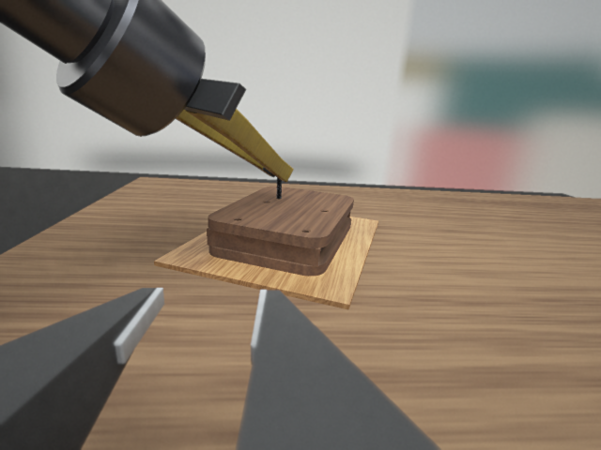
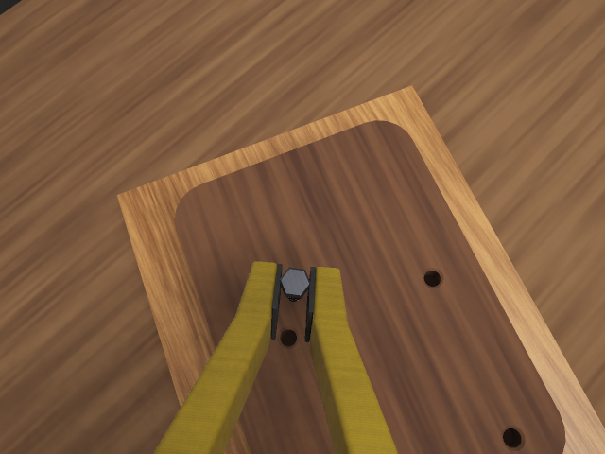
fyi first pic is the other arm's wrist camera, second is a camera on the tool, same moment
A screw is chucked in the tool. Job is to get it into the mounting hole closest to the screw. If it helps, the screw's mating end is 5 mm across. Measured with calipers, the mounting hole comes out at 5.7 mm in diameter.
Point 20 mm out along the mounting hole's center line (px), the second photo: (284, 330)
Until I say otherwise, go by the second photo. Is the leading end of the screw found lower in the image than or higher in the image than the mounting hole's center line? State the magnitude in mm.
14 mm higher
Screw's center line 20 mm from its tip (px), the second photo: (294, 288)
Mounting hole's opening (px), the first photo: (266, 201)
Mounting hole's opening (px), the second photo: (288, 337)
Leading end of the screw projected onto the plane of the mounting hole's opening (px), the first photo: (278, 199)
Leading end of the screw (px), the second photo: (294, 294)
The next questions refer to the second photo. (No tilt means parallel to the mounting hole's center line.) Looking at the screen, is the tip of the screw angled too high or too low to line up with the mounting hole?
Too high
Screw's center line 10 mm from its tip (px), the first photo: (279, 188)
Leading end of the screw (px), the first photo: (278, 198)
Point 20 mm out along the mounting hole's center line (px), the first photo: (267, 180)
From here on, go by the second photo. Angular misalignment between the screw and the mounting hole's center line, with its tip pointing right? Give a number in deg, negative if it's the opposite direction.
-3.2
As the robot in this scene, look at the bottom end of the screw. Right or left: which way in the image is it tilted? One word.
left
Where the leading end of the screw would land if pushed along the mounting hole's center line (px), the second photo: (294, 295)
